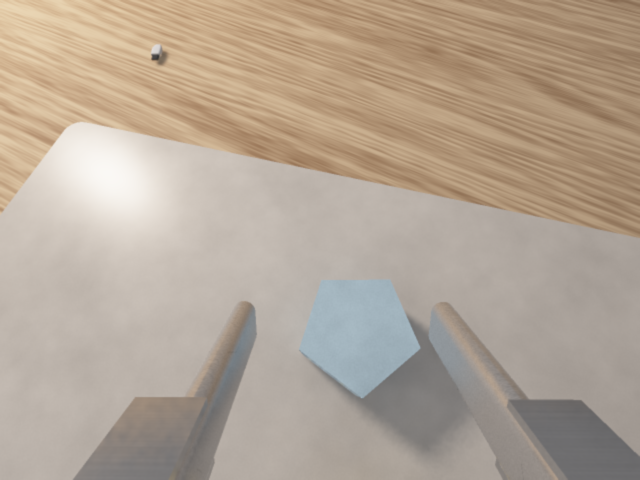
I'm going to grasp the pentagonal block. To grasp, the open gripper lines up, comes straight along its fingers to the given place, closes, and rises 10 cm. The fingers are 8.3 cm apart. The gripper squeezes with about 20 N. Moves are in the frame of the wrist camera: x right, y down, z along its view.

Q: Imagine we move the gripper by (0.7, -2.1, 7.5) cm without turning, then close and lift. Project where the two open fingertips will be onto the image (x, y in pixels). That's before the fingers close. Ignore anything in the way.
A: (286, 265) and (401, 265)

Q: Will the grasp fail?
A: Yes
